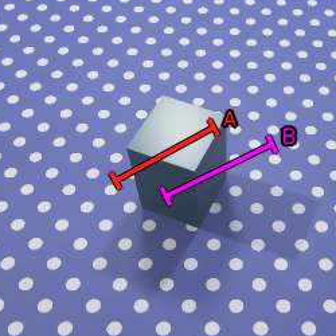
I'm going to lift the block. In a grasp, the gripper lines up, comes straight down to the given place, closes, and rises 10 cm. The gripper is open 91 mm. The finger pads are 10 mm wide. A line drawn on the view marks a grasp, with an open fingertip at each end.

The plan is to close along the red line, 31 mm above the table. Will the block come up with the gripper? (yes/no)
no
